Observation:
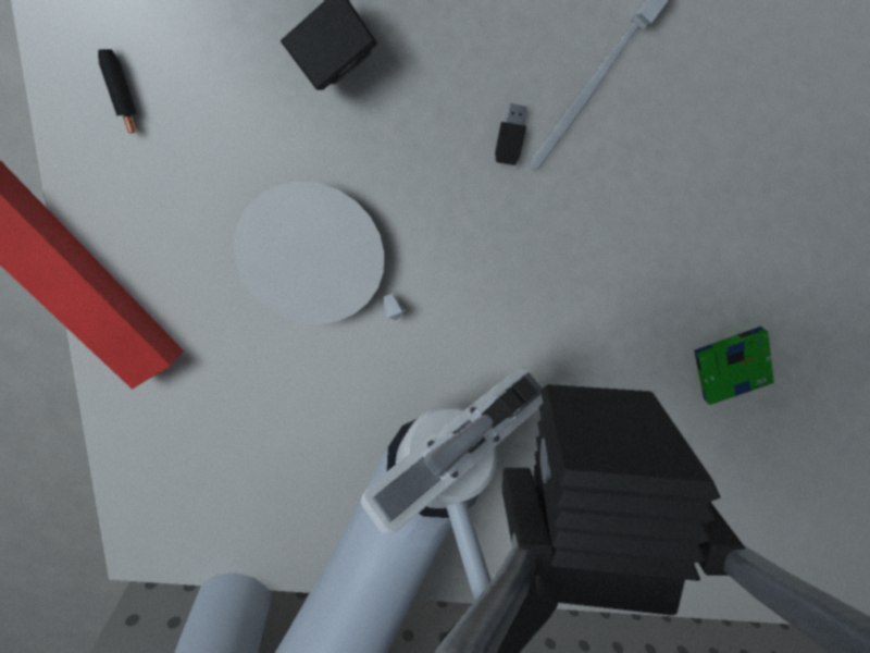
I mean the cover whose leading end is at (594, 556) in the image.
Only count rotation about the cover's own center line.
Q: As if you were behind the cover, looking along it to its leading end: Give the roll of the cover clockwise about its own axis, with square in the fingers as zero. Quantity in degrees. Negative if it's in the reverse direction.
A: 6.7
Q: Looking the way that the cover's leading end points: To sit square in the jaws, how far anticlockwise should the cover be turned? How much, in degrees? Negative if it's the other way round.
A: 6.7
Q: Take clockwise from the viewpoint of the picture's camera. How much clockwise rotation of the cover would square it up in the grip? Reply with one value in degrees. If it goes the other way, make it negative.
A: -6.7
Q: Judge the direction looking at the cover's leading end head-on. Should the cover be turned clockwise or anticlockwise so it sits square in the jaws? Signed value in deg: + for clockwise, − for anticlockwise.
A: 6.7
